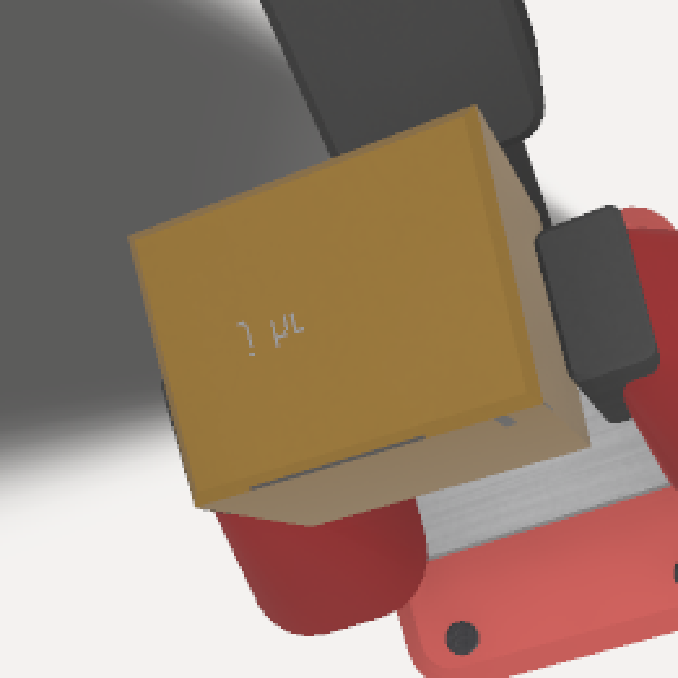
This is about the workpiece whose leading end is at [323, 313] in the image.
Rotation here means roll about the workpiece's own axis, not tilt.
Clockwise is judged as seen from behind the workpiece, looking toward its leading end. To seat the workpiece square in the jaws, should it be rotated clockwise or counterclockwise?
clockwise
